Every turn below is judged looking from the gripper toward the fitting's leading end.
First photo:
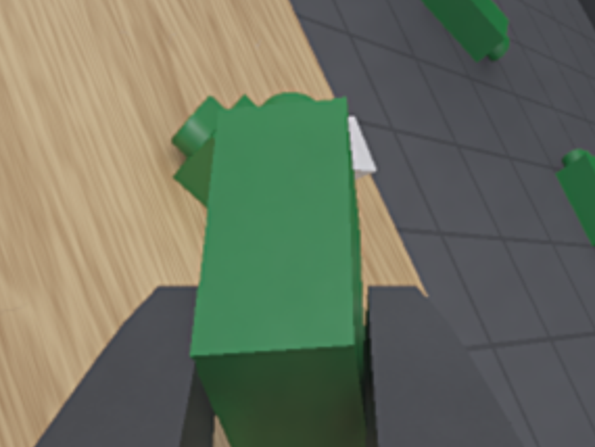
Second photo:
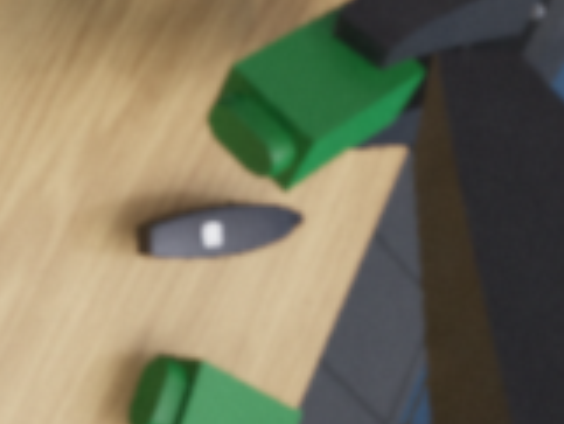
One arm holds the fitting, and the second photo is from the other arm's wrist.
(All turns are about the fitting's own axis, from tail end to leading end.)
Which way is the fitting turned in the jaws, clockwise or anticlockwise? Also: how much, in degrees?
6.5° anticlockwise

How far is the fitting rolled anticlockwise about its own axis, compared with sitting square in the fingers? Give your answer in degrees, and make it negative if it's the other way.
6.5
